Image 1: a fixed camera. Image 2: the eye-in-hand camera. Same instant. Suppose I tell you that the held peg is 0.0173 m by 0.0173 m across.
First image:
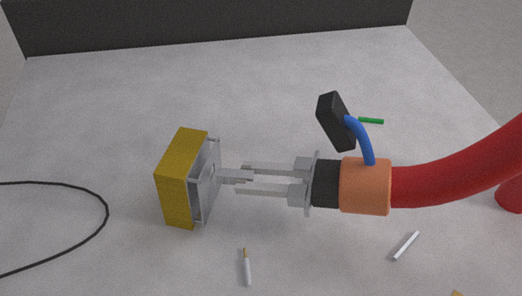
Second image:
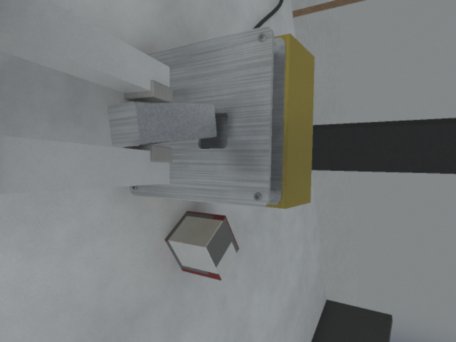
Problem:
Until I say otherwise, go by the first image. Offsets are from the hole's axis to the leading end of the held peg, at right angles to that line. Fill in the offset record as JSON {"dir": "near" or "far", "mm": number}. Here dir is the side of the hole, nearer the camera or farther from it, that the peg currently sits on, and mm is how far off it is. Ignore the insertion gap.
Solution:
{"dir": "near", "mm": 2}
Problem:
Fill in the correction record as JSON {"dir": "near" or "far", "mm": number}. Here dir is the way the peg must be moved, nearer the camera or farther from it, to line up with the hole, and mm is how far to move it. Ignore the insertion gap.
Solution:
{"dir": "far", "mm": 2}
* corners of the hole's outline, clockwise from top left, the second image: (198, 114), (227, 111), (227, 148), (198, 148)
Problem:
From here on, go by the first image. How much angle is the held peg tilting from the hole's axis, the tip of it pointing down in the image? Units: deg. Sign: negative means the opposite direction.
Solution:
6
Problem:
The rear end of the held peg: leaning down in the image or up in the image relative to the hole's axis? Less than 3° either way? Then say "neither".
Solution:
up
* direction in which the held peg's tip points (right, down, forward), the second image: [0.55, -0.15, 0.82]
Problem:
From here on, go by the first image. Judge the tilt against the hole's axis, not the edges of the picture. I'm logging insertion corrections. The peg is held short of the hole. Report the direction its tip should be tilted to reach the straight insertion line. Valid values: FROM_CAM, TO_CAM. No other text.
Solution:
FROM_CAM
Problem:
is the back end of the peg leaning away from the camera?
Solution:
yes
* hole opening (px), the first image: (212, 171)
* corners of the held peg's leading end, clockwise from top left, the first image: (217, 166), (217, 174), (216, 184), (215, 176)
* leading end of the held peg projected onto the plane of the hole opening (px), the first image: (211, 174)
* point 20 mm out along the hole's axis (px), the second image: (189, 126)
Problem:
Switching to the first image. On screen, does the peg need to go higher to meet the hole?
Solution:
Yes
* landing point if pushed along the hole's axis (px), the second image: (210, 123)
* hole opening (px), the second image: (212, 130)
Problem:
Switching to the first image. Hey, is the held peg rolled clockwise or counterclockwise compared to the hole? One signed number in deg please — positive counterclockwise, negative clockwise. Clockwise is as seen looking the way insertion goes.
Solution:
2
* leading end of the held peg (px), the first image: (216, 175)
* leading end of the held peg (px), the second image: (202, 121)
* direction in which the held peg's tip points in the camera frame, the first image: [-1.00, -0.08, 0.03]
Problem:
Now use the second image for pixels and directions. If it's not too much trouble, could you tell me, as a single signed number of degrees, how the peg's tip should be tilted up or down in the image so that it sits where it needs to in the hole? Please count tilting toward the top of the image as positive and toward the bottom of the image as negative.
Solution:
-9°
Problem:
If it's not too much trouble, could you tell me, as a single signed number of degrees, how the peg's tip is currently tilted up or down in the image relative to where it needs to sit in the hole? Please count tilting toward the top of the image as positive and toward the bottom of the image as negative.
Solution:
+9°
